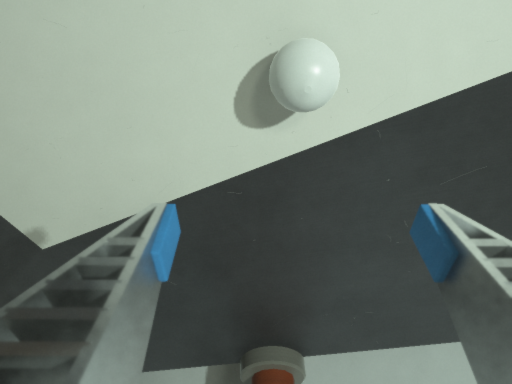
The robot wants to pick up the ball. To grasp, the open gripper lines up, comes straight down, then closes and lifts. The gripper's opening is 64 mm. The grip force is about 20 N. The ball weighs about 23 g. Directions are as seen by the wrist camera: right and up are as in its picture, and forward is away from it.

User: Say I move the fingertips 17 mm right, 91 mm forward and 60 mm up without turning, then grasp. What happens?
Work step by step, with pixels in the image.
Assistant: Open fingertips: (248, 95) and (365, 95)
Their height above the table: 46 mm
Way in: clear.
Between the pads: nothing. They close 4 mm short of it.
Answer: The fingers miss it, and close on air.
